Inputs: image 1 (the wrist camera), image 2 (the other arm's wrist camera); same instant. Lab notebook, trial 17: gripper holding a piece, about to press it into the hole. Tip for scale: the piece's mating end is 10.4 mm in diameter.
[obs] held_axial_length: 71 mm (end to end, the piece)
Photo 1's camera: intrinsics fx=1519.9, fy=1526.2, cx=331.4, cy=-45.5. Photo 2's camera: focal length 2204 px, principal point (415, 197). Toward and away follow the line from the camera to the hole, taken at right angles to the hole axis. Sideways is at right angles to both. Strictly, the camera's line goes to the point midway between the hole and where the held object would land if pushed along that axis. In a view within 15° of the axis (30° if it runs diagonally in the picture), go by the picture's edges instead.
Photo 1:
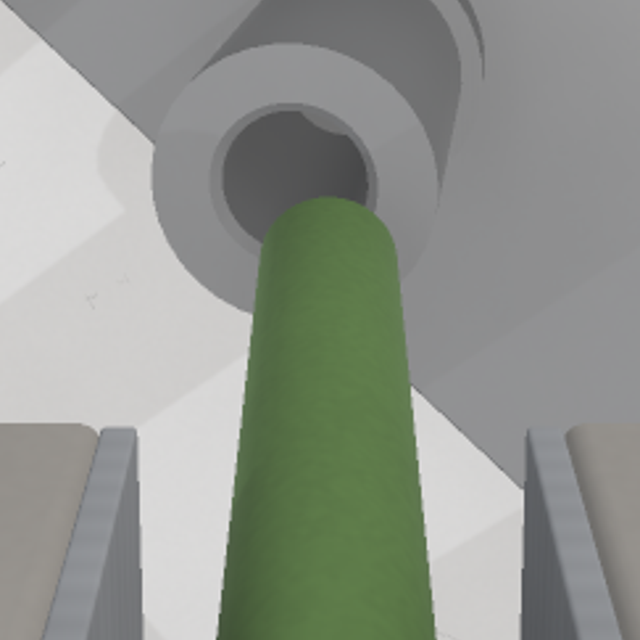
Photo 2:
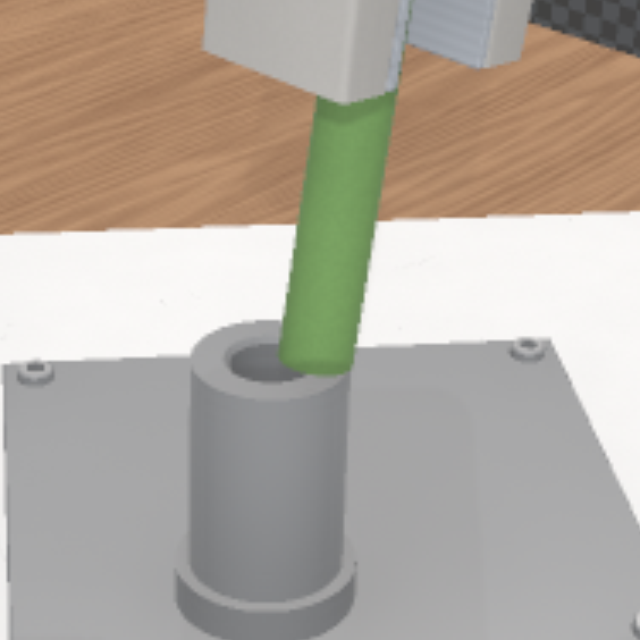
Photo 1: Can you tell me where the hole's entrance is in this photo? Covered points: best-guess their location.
(292, 185)

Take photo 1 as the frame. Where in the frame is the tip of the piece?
(328, 262)

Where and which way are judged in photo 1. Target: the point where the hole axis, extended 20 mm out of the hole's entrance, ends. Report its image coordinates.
(241, 290)

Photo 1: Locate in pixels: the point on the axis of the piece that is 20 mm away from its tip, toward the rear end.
(327, 394)

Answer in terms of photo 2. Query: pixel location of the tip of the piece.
(315, 359)

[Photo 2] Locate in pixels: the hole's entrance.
(270, 358)

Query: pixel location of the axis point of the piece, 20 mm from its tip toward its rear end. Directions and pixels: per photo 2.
(336, 223)

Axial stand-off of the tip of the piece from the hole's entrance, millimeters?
0.9 mm

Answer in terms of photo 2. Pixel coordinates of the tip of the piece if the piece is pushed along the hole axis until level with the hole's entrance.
(315, 364)

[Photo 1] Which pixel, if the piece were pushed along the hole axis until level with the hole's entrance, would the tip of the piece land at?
(330, 257)

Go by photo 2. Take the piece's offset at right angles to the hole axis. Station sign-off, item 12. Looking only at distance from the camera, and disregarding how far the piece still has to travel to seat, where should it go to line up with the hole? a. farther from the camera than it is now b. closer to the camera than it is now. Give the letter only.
a

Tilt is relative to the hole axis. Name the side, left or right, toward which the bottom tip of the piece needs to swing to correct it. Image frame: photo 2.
right

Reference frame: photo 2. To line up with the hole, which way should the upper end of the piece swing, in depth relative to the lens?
Toward the lens

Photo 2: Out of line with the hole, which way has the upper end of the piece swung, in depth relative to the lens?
Away from the lens
